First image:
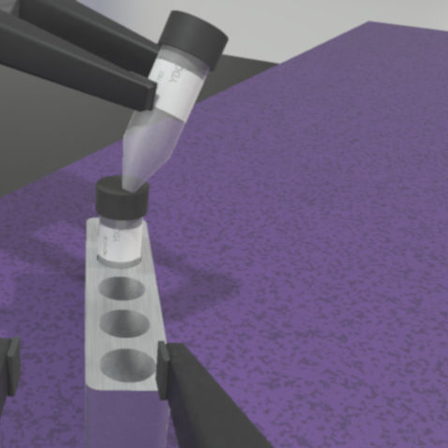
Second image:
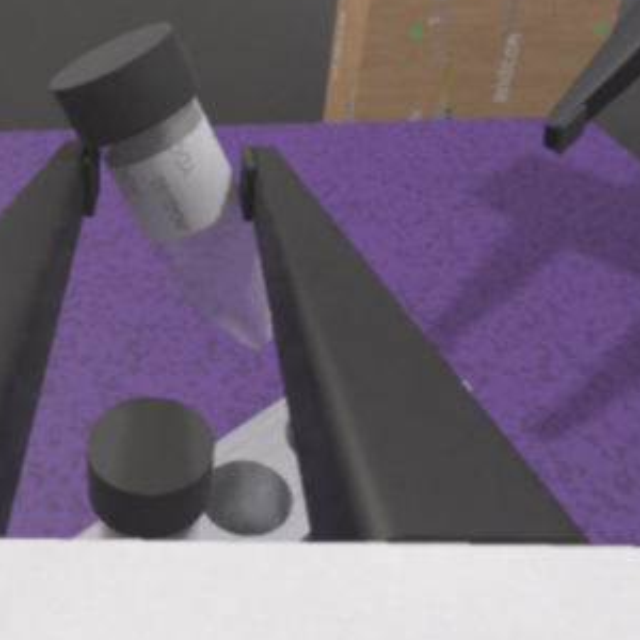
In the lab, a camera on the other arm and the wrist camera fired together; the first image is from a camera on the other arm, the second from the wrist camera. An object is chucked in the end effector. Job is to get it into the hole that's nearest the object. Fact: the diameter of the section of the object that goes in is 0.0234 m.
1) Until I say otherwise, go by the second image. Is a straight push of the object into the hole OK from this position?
No. Tilt the object's top 28° right and 2° to the near side, pivoting on its lower end. Then guide it straight in.
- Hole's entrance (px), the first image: (121, 288)
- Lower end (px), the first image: (127, 190)
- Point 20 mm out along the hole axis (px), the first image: (123, 253)
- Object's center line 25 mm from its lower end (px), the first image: (150, 138)
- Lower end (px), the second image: (259, 340)
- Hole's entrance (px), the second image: (246, 496)
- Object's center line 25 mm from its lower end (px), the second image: (214, 255)
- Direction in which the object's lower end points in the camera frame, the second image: [0.42, 0.83, 0.35]
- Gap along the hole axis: 53 mm
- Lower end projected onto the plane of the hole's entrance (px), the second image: (244, 495)
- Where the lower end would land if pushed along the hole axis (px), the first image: (122, 288)
